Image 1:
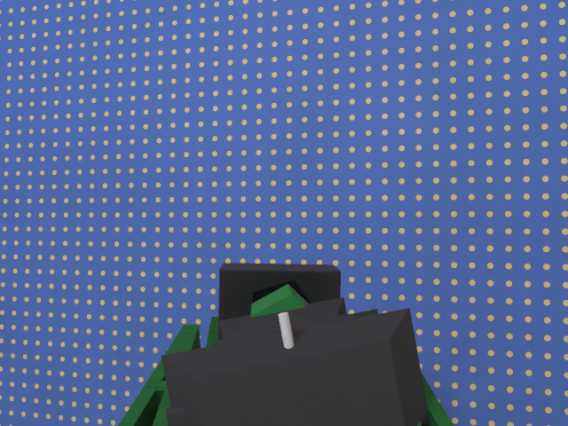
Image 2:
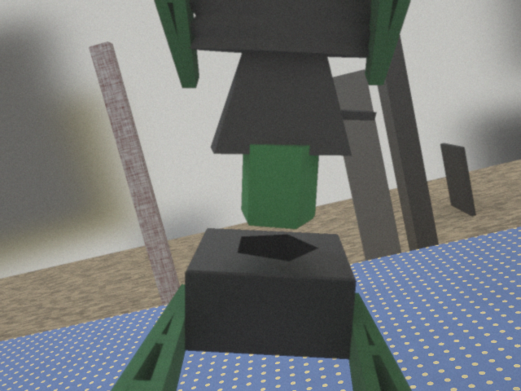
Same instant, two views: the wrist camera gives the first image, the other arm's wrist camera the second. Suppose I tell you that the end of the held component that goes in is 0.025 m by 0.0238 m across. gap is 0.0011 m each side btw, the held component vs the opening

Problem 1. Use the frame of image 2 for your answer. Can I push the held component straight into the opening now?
No. Roll the held component 12° clockwise, as seen from its tail end. Then push it straight in.
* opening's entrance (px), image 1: (282, 314)
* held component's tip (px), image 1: (283, 317)
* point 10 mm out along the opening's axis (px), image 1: (283, 319)
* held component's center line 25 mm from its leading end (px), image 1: (286, 333)
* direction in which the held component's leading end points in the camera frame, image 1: [-0.04, -0.01, 1.00]
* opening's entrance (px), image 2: (274, 245)
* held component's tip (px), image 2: (276, 219)
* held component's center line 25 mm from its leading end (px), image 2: (279, 142)
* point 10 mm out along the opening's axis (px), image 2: (276, 216)
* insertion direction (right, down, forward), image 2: [-0.04, 0.97, 0.22]
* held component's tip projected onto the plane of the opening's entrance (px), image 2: (275, 245)
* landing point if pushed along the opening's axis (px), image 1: (282, 313)
